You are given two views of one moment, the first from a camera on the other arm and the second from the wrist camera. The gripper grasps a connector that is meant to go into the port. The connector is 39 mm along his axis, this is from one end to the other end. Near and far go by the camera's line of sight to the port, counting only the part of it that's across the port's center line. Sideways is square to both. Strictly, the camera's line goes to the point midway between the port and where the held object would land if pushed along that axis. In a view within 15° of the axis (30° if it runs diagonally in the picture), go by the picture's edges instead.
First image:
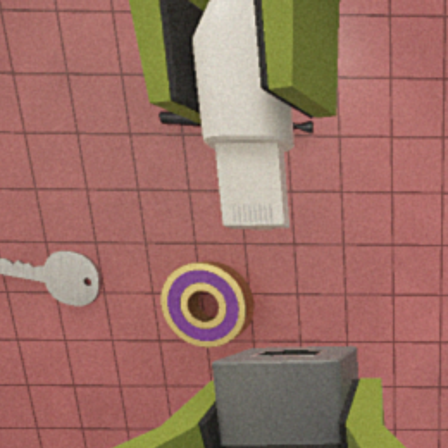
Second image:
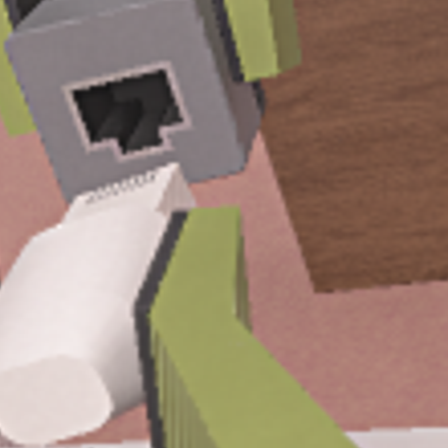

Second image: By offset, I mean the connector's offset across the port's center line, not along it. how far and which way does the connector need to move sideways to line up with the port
6.4 mm left

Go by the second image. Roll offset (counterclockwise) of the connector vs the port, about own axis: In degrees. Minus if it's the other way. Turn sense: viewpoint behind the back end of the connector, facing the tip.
6
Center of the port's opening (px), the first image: (290, 353)
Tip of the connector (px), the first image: (257, 227)
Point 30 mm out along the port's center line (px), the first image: (278, 197)
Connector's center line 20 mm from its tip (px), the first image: (247, 118)
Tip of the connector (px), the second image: (140, 205)
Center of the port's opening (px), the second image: (127, 106)
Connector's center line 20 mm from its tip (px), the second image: (98, 294)
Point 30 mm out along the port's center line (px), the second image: (67, 207)
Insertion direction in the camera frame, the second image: [0.02, -0.46, 0.89]
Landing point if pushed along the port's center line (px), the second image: (179, 122)
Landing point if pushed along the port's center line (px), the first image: (268, 351)
